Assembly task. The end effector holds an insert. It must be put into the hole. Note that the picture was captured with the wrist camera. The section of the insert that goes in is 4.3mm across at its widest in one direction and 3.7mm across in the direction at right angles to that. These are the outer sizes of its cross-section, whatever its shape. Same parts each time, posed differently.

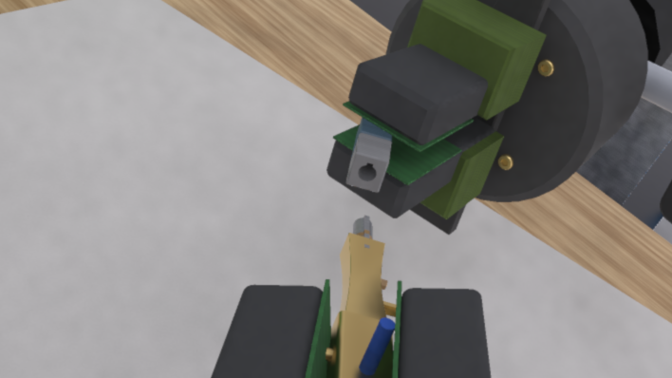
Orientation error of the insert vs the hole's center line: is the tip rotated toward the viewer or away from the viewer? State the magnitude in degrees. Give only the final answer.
away, 5.2°
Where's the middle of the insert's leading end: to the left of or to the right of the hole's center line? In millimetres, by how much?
right, 0.9 mm
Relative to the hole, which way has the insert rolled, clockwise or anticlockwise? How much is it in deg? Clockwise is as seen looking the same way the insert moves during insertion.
clockwise, 4.5°
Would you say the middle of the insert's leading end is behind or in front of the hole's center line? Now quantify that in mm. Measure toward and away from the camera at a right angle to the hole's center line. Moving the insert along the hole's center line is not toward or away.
in front, 3.1 mm
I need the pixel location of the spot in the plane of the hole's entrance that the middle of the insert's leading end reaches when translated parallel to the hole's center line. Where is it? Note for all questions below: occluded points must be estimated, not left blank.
[373, 162]
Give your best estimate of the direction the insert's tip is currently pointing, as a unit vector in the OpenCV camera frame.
[-0.09, -0.37, 0.92]
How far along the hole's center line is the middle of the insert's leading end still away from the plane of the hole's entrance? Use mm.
24.0 mm

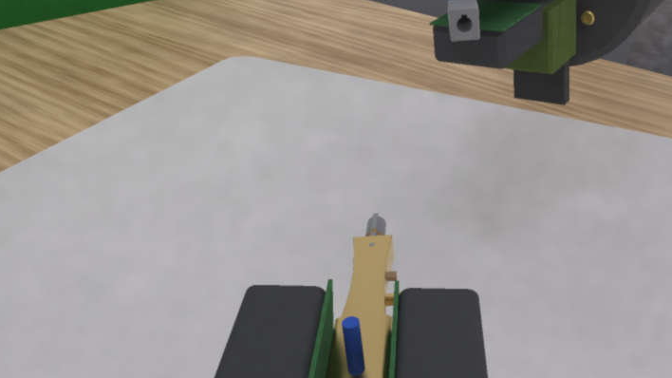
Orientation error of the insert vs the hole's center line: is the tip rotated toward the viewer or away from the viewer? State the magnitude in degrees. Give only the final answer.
0.0°
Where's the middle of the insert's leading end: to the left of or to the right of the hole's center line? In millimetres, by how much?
left, 20.4 mm
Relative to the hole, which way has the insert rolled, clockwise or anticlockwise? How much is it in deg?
clockwise, 0.6°
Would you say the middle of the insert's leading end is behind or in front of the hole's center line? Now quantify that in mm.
behind, 21.7 mm
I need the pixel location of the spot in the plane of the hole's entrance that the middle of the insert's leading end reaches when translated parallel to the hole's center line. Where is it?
[390, 100]
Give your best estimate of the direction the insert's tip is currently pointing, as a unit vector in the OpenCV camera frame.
[-0.02, -0.38, 0.92]
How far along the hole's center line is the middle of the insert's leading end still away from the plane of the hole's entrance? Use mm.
63.5 mm

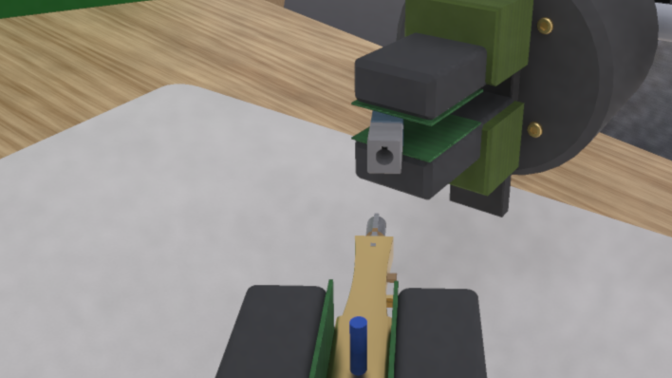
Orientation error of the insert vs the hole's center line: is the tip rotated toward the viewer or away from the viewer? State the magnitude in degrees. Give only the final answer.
0.0°
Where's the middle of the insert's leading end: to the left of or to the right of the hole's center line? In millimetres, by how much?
0.0 mm
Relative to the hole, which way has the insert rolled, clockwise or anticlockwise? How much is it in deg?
0.0°
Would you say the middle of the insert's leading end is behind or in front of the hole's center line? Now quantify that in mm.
0.0 mm
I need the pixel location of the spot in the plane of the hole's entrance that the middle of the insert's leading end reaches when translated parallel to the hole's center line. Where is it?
[384, 157]
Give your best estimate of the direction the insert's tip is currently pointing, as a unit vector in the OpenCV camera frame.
[-0.02, -0.38, 0.92]
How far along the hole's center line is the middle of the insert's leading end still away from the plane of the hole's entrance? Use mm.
29.0 mm

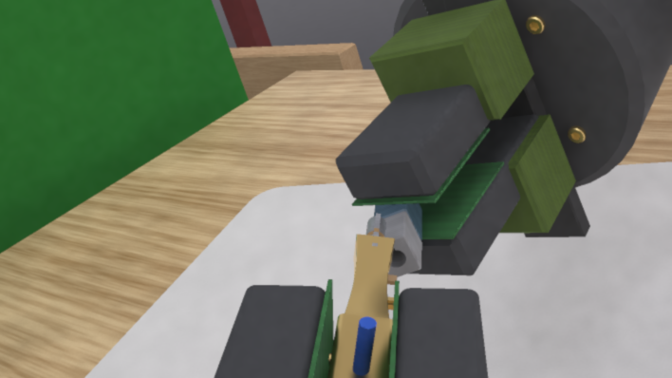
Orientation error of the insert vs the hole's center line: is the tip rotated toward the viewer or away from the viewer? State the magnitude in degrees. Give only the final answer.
0.0°
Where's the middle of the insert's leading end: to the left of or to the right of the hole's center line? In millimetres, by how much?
left, 4.3 mm
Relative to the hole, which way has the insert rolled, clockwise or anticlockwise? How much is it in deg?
clockwise, 31.5°
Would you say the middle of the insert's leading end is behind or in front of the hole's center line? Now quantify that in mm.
in front, 9.3 mm
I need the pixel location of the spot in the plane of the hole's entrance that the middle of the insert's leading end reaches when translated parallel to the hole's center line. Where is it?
[377, 217]
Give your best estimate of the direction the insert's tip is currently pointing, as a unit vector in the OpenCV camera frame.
[-0.02, -0.38, 0.92]
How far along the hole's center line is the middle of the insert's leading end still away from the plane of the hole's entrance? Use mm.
2.2 mm

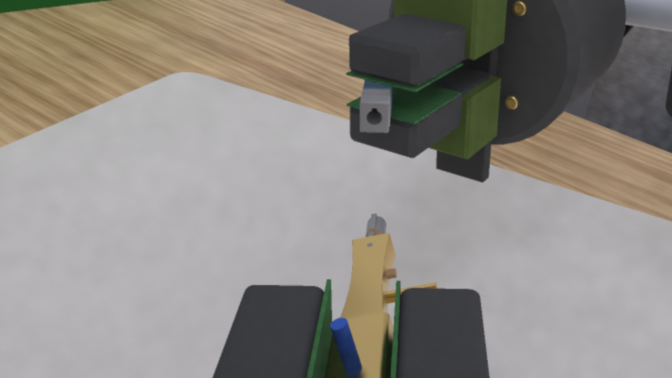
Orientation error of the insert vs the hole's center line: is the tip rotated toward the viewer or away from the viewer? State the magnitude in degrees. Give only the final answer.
0.0°
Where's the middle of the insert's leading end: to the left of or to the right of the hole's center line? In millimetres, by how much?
right, 3.8 mm
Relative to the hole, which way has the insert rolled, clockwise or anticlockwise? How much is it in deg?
anticlockwise, 13.9°
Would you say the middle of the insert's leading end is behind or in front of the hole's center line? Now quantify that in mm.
in front, 2.6 mm
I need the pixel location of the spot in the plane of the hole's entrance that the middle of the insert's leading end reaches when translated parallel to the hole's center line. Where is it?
[389, 110]
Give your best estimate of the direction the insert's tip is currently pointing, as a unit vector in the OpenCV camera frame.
[-0.02, -0.38, 0.92]
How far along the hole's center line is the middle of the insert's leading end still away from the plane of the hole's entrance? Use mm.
56.6 mm

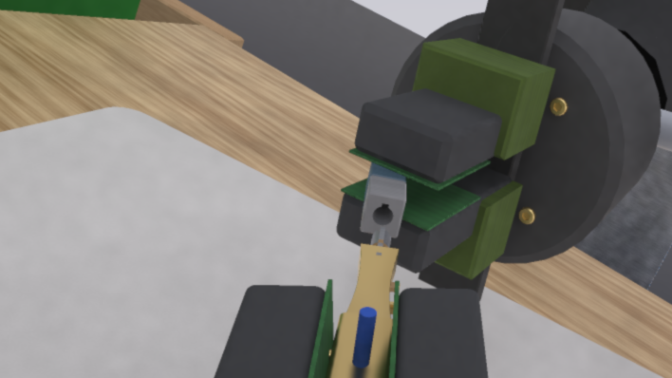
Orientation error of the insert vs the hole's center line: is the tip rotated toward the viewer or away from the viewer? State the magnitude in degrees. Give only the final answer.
toward, 1.0°
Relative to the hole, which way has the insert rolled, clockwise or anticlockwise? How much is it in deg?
anticlockwise, 4.2°
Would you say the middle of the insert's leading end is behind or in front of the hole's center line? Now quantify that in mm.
behind, 1.8 mm
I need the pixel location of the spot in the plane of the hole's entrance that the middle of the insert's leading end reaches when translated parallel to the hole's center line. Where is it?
[382, 223]
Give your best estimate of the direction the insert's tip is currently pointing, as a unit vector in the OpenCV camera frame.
[0.00, -0.29, 0.96]
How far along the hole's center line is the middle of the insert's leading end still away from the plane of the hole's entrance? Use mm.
6.2 mm

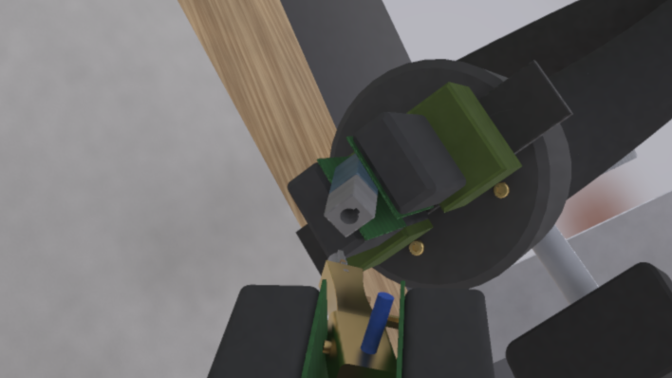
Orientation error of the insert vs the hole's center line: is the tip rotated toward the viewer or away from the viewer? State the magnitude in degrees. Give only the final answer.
away, 16.1°
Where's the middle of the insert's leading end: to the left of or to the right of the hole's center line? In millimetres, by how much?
left, 0.8 mm
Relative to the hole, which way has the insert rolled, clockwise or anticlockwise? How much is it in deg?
anticlockwise, 31.7°
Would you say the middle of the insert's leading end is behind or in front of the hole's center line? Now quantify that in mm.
in front, 2.9 mm
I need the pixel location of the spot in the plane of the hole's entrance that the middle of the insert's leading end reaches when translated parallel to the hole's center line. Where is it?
[347, 204]
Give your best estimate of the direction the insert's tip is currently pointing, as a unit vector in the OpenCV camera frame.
[-0.22, -0.14, 0.96]
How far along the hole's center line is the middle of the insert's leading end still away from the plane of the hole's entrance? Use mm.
22.0 mm
